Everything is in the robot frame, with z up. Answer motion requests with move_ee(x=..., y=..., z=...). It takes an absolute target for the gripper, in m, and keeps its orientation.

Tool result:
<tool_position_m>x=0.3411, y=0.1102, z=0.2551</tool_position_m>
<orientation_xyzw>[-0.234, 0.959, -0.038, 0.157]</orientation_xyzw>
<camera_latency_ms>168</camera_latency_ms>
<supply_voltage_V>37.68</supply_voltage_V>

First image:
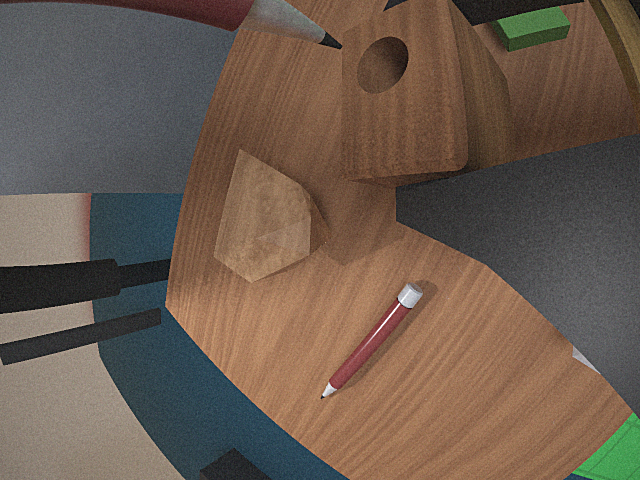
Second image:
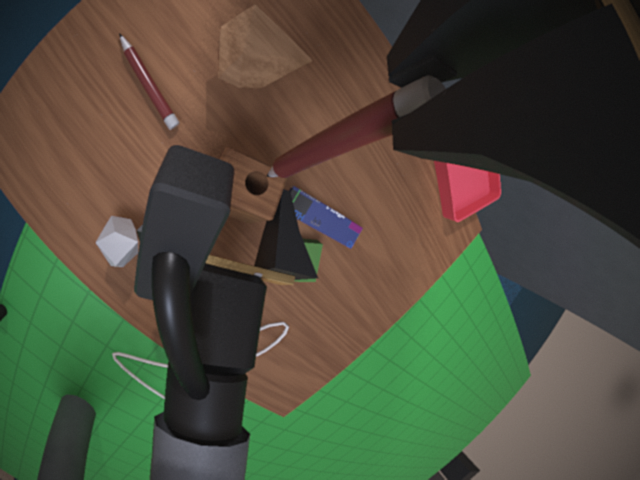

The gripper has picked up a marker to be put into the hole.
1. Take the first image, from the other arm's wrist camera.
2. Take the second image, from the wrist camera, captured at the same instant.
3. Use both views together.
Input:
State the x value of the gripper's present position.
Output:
0.3411 m
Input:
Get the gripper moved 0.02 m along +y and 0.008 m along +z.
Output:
move_ee(x=0.3411, y=0.1302, z=0.2631)
